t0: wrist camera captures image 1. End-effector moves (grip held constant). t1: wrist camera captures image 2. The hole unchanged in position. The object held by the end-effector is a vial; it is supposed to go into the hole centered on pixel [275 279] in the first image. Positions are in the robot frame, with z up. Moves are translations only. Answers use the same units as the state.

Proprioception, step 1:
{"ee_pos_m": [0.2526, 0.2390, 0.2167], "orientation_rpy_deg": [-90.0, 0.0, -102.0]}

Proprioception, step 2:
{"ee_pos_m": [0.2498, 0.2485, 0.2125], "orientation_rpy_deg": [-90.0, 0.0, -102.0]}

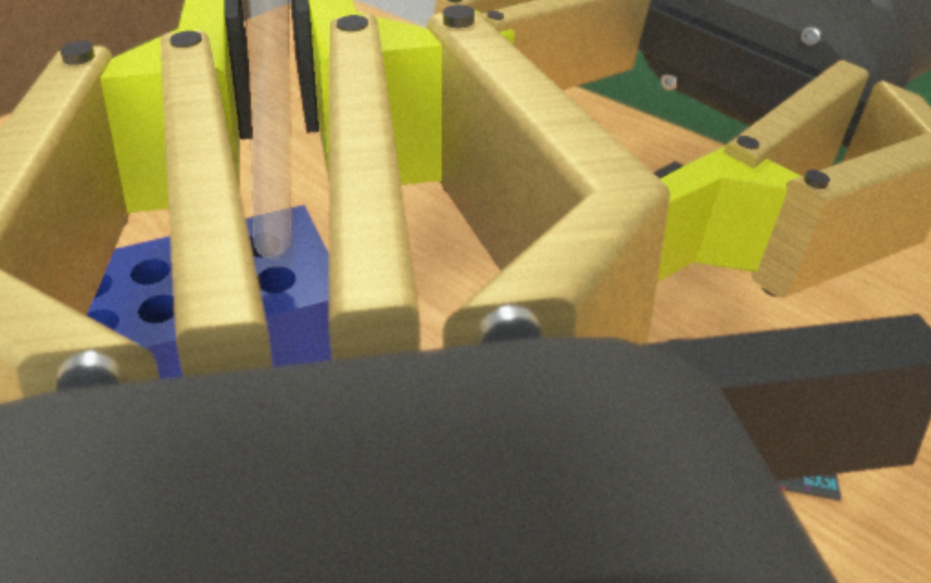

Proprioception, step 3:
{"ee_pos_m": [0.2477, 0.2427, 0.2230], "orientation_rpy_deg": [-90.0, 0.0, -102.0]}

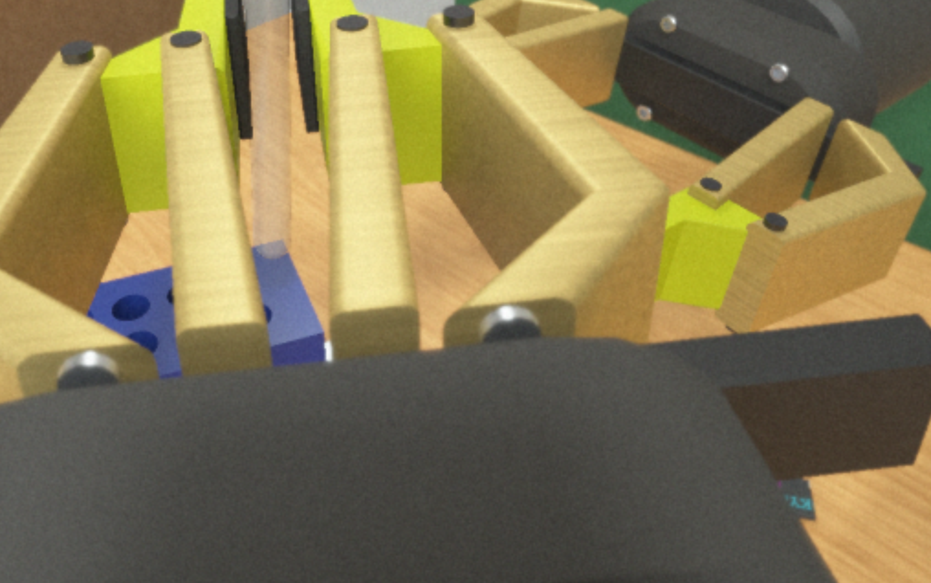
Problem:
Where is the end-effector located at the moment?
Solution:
[0.2477, 0.2427, 0.2230]
